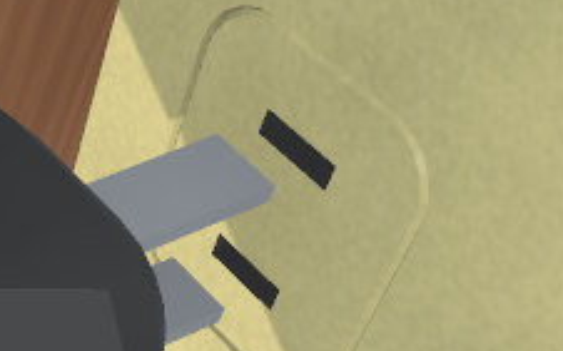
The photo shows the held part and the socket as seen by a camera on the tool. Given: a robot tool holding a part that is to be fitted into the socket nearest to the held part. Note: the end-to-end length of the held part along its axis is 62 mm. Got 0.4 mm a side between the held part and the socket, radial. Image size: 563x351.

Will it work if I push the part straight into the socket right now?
Yes. It's lined up and straight, so slide it straight in.

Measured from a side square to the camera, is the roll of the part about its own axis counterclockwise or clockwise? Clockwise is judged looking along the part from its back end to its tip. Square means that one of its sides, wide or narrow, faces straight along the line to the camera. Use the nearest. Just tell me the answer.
counterclockwise
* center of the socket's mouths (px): (269, 213)
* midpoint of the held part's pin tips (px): (222, 229)
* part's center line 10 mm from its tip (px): (115, 273)
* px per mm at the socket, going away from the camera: 9.0
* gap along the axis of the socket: 4 mm
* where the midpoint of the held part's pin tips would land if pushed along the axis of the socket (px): (266, 211)
